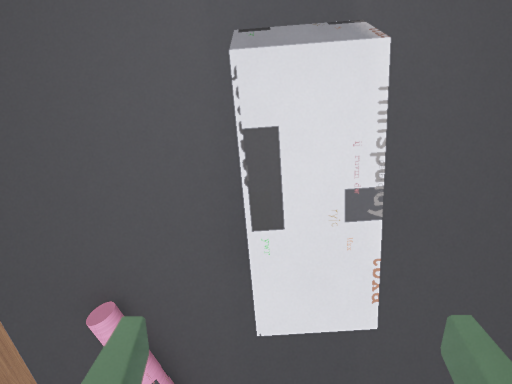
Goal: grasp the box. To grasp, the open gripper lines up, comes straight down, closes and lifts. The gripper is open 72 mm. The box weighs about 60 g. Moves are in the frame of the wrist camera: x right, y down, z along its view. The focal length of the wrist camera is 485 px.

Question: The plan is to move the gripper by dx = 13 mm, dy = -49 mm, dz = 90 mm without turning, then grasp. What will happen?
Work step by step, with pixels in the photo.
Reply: Open fingertips: (225, 157) and (393, 157)
Their height above the table: 2 mm
Way in: clear.
The fingers overlap it by 40 mm from their tips.
Width at the pads: 49 mm
Once gripped, the pads press on it head-on.
Weight: about 60 g
Center of mass: (307, 183), 3 mm horizontally from the middle of where it's gripped
The pads can hold that.
Answer: It's held firmly, and lifts cleanly.

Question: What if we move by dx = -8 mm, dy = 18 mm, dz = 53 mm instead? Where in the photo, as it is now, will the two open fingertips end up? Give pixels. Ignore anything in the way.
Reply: (157, 340) and (362, 339)
